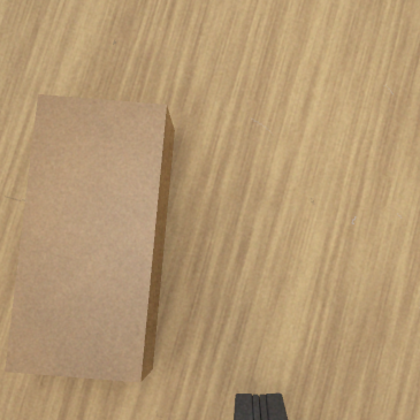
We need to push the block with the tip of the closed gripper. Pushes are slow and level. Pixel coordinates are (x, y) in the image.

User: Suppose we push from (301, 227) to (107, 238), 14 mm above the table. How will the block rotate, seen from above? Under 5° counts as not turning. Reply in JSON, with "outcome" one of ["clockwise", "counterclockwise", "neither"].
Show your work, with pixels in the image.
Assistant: In the image, it goes mostly left.
The center of mass is at (98, 238).
The push's line passes through the center of mass.
Pushing left, through the center of mass, slides it with almost no turn.
Answer: {"outcome": "neither"}
